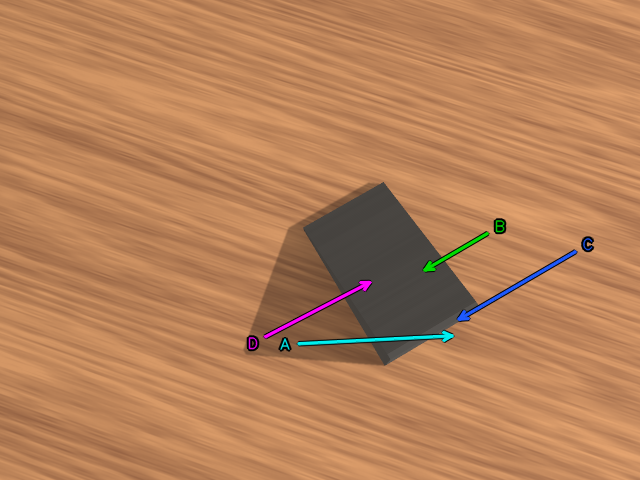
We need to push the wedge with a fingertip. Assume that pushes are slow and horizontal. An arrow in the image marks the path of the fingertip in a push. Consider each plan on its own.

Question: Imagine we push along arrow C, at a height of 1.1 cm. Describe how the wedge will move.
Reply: It slides, and turns clockwise by about 20° (seen from above).

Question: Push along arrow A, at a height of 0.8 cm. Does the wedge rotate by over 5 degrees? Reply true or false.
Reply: true

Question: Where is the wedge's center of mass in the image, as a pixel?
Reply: [397, 286]
